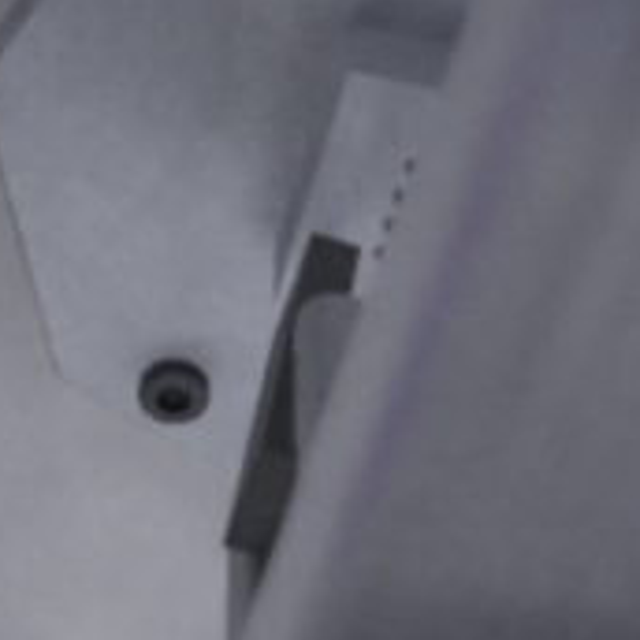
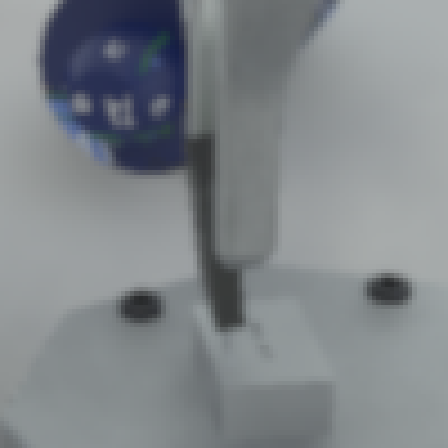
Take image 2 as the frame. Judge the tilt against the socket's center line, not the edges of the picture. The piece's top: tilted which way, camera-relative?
Toward the camera.
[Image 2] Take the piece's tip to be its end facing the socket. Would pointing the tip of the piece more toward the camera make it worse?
No
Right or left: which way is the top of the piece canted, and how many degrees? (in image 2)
Left, 6 degrees
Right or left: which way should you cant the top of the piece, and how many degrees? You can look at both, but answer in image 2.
Right, 6 degrees
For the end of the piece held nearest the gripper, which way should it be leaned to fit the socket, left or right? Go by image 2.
right
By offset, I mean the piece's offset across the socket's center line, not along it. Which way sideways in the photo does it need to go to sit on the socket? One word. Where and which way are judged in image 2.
right
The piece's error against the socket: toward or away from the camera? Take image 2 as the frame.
Toward
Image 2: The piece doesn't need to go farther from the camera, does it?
Yes, it does.
